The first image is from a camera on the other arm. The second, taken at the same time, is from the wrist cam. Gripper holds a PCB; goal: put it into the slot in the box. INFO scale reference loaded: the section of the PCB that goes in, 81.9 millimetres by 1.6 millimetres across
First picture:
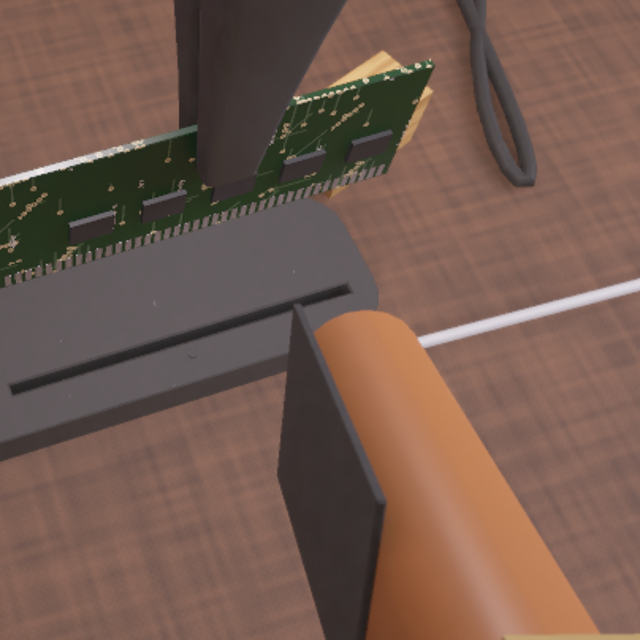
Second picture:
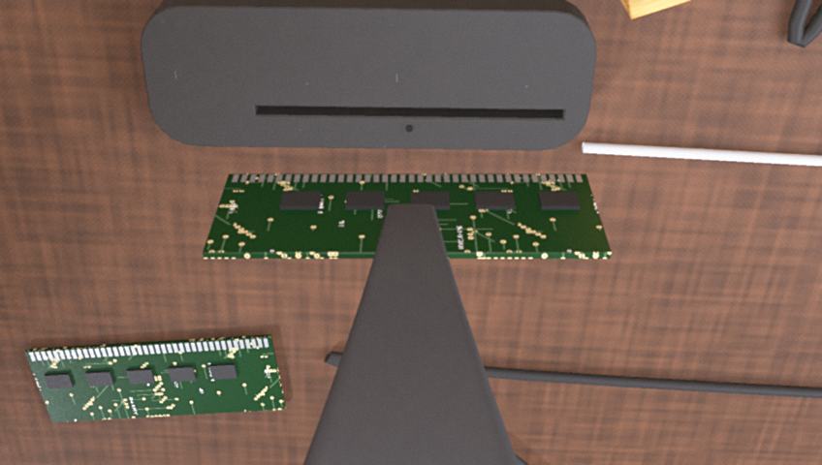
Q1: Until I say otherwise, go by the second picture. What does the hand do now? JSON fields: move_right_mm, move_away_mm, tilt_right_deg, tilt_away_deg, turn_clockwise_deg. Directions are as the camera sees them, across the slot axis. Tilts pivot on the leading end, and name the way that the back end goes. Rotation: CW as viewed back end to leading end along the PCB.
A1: {"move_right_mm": 0.4, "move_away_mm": 3.6, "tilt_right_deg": 0, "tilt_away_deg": 0, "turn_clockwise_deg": 1}
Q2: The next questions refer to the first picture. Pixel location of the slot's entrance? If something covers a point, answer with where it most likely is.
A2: (185, 337)
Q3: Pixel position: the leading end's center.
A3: (198, 226)
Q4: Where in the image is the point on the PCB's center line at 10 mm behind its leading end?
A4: (204, 197)
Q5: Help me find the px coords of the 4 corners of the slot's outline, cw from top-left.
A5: (12, 383), (343, 283), (348, 293), (16, 394)
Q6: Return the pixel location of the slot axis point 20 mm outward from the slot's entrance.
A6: (195, 293)
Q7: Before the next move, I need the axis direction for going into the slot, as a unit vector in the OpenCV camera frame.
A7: [-0.02, 0.49, 0.87]
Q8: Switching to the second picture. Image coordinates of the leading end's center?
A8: (407, 176)
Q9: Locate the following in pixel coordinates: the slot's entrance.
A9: (409, 112)
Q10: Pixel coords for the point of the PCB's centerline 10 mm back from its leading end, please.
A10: (407, 198)
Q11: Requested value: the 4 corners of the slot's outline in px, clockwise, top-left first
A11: (258, 106), (560, 110), (559, 119), (258, 115)
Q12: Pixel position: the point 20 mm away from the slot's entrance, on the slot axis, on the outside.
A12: (409, 147)
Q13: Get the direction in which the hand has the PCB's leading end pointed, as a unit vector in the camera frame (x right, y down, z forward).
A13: [0.00, -0.54, 0.84]
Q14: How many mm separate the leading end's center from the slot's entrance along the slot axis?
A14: 41.0 mm
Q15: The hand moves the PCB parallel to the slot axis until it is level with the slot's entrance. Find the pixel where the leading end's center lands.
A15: (407, 100)
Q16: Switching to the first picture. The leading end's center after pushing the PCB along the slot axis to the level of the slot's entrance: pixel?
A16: (177, 324)
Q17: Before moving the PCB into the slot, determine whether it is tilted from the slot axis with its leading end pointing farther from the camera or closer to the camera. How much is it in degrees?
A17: 0.0°
